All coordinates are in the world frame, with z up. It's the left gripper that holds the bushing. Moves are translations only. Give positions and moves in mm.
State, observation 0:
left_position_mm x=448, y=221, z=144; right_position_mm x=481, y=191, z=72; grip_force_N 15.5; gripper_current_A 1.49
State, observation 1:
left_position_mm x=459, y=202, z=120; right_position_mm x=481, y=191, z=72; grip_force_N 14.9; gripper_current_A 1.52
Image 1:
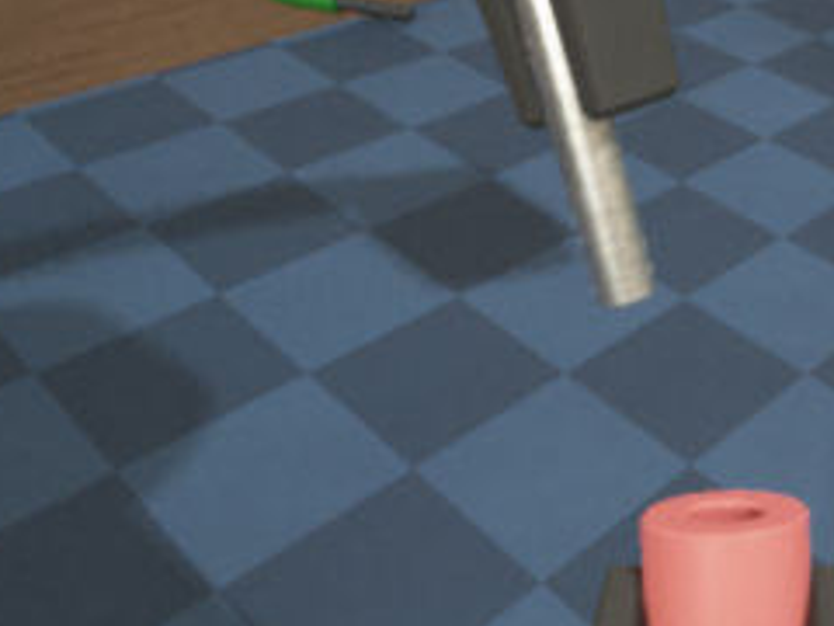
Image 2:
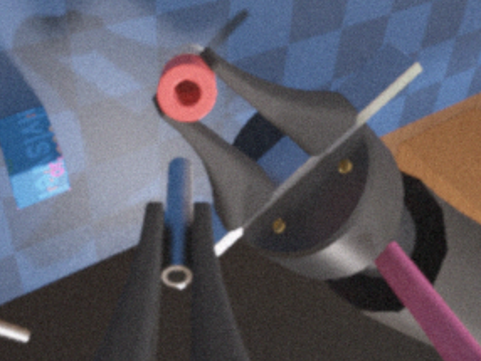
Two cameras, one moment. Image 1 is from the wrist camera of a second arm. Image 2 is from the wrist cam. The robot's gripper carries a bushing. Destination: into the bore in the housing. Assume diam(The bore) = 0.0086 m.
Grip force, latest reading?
14.9 N

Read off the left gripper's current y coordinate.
202 mm

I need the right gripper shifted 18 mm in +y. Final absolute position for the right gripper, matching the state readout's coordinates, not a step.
x=481, y=209, z=72
